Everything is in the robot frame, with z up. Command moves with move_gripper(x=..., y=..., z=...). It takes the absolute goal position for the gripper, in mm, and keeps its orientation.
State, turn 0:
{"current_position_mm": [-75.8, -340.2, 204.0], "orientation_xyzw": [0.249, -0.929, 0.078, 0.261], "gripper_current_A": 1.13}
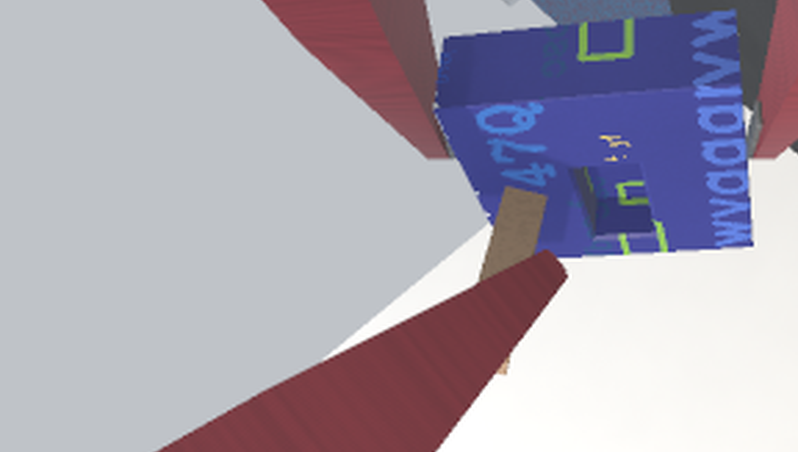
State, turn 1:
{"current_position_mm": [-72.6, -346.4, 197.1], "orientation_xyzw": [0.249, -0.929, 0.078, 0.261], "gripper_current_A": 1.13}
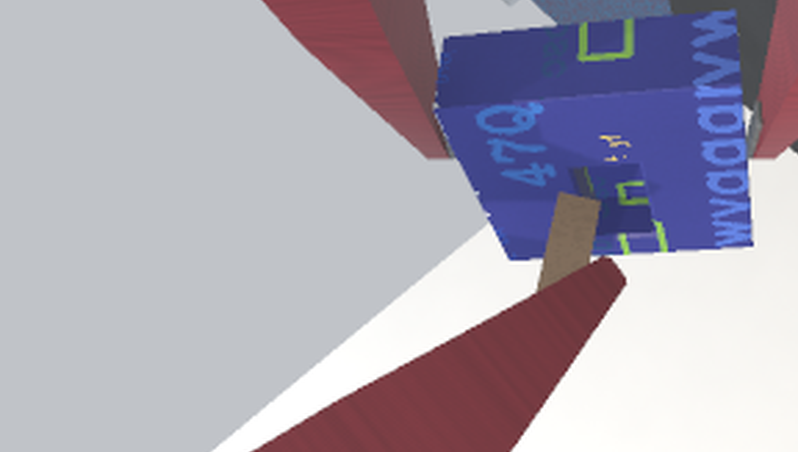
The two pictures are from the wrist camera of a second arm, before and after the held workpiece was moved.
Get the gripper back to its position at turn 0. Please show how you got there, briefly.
Now at [-72.6, -346.4, 197.1]
Move by [-3.2, 6.2, 6.9]
x: -72.6 - 3.2 = -75.8
y: -346.4 + 6.2 = -340.2
z: 197.1 + 6.9 = 204.0
Answer: move_gripper(x=-75.8, y=-340.2, z=204.0)
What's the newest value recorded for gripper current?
1.13 A
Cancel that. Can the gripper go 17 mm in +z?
move_gripper(x=-72.6, y=-346.4, z=214.1)
